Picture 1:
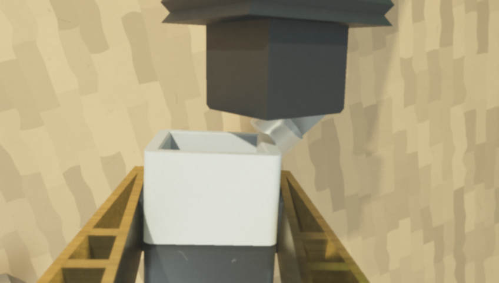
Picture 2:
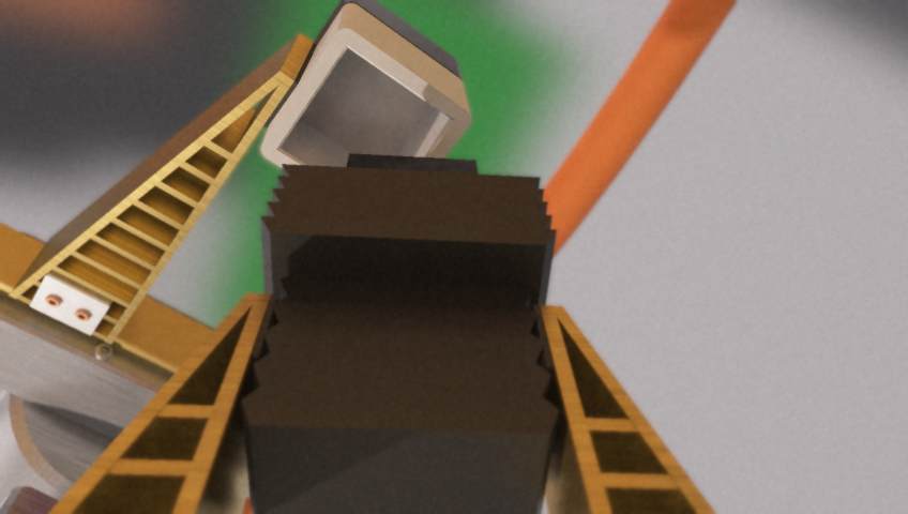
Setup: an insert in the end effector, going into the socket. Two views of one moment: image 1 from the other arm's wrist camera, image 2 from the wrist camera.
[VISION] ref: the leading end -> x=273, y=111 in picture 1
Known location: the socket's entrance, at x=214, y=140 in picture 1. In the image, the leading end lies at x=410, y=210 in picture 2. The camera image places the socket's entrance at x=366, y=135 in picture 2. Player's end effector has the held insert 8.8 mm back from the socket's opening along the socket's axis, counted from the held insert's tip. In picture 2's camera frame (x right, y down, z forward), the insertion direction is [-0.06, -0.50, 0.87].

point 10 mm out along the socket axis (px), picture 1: x=215, y=101
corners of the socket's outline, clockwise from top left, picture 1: x=170, y=131, x=257, y=134, x=267, y=152, x=159, y=149
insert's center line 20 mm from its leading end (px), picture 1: x=275, y=26
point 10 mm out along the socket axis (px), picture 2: x=364, y=154
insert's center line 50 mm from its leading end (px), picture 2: x=403, y=366
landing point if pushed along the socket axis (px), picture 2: x=409, y=191
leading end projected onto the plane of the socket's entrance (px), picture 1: x=271, y=146
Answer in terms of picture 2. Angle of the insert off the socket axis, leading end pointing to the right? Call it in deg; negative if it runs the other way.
2
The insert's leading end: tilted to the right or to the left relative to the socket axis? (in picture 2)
right
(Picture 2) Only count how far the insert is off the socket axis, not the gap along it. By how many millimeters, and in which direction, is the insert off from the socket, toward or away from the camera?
12.1 mm away from the camera
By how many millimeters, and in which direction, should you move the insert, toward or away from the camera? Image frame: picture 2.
12.1 mm toward the camera
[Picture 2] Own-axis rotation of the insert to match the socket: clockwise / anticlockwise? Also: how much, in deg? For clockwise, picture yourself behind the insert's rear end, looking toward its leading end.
clockwise, 33°
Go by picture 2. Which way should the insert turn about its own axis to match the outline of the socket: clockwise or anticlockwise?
clockwise
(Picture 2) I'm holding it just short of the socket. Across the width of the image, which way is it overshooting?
To the right.
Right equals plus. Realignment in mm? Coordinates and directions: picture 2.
-9.0 mm
